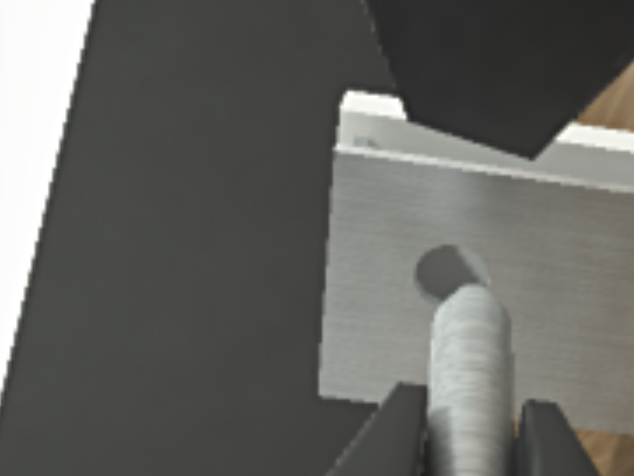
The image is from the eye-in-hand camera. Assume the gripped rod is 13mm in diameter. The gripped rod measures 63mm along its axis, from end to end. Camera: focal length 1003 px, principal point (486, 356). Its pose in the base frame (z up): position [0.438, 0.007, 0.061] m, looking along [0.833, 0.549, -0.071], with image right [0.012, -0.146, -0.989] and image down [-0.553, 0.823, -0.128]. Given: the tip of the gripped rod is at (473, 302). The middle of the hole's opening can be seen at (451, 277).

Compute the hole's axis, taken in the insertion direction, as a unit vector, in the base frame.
[1.00, 0.00, 0.00]

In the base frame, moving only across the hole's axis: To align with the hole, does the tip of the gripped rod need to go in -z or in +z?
+z

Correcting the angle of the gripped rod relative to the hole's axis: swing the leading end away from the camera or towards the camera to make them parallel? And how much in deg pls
0 degrees

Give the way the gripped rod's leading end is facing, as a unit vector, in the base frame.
[1.00, 0.00, 0.01]

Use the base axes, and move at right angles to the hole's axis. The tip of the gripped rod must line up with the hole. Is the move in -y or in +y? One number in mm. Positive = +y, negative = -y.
6.1

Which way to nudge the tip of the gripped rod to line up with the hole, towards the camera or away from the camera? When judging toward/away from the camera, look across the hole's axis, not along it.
away

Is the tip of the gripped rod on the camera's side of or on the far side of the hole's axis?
camera's side

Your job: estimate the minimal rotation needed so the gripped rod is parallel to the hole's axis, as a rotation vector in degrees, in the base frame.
[0, 0, 0]

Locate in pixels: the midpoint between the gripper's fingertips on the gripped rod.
(469, 435)

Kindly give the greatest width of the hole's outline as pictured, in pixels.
74 px

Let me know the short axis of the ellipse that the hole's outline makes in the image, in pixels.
64 px

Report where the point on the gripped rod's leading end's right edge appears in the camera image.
(493, 303)

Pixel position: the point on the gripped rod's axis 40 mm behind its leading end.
(468, 448)

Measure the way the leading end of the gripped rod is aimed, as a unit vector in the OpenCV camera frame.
[0.01, -0.56, 0.83]

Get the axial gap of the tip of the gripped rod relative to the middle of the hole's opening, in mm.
18.4 mm

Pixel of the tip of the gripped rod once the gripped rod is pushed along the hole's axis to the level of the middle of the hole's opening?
(475, 252)
